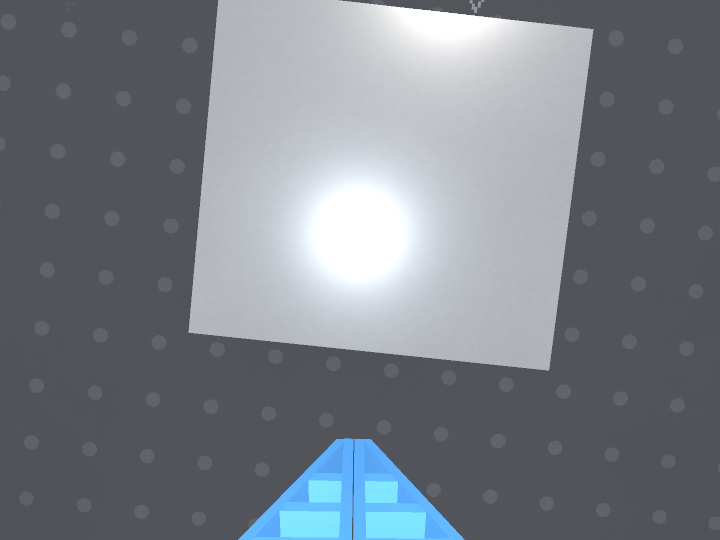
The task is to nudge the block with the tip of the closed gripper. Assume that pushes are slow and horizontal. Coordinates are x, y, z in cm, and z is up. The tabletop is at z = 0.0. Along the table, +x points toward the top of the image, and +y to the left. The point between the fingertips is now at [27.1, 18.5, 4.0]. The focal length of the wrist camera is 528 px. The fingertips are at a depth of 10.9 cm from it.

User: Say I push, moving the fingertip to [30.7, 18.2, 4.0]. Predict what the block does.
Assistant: It slides along with almost no turn.

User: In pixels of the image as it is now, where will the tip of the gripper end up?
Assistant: [368, 278]

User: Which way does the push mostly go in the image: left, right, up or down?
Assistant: up
